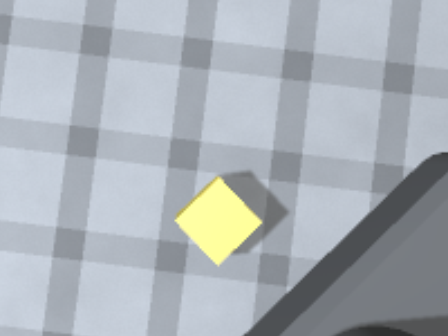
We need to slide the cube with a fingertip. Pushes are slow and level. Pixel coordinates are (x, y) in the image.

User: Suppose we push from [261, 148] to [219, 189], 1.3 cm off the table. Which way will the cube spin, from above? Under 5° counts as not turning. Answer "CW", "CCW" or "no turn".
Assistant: CCW
